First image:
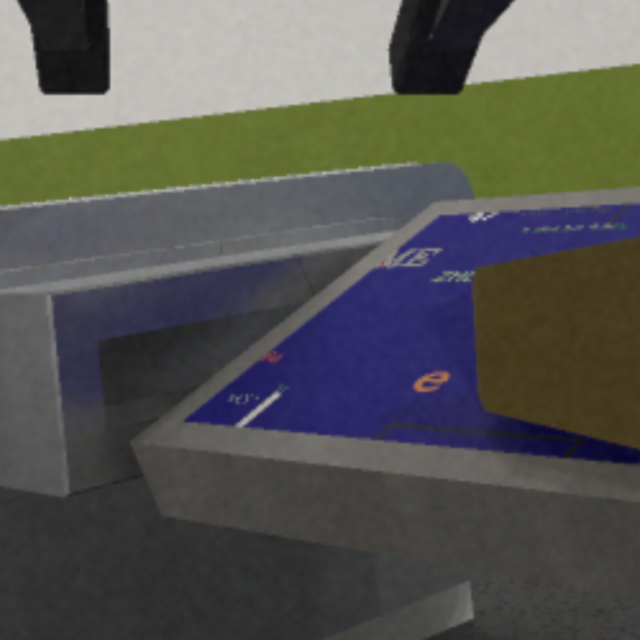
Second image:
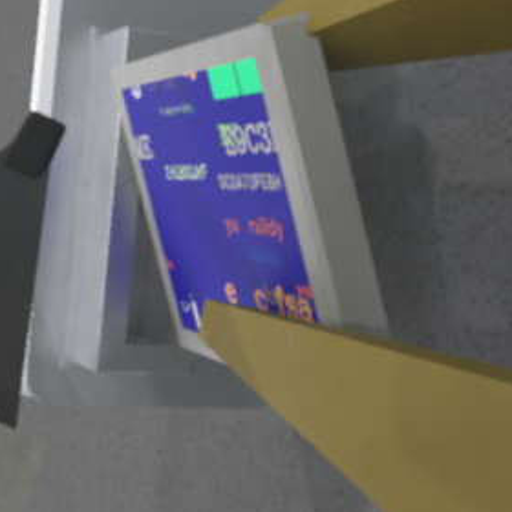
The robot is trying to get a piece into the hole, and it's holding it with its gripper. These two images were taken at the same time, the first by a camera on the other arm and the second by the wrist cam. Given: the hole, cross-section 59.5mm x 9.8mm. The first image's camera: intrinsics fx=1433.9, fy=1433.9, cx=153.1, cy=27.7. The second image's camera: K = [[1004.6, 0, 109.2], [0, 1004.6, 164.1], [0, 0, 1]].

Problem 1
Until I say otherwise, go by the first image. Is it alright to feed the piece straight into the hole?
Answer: Not yet. Twist the piece 21 deg clockwise, as seen from its tail end. Then guide it straight in.

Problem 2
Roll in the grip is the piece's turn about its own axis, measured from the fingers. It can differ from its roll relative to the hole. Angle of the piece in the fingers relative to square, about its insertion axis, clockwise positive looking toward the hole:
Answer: -27°

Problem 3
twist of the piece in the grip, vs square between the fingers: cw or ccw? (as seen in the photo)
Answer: ccw

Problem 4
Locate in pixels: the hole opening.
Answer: [293, 344]

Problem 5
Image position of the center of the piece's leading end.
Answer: [306, 342]

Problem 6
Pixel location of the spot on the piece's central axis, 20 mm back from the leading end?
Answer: [433, 345]

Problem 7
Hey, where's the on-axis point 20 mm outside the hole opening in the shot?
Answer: [417, 348]

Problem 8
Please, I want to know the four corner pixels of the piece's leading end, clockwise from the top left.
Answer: [133, 444], [427, 211], [446, 260], [158, 502]

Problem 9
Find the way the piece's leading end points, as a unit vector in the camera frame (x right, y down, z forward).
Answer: [-0.62, 0.15, 0.77]

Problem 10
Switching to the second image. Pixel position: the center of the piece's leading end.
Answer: [162, 203]

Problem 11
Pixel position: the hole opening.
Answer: [159, 202]

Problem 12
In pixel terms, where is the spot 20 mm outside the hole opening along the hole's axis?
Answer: [200, 204]

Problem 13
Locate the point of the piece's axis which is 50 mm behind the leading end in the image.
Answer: [283, 209]

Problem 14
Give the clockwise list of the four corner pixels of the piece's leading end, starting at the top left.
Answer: [112, 73], [144, 65], [211, 328], [181, 339]

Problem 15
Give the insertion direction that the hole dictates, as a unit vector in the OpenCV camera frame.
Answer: [-0.34, 0.02, 0.94]

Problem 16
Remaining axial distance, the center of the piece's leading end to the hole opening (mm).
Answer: 2.4 mm

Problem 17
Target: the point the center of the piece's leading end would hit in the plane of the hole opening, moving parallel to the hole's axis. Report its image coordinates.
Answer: [158, 202]

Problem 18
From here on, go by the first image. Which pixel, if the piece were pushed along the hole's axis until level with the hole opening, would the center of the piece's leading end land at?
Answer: [292, 342]
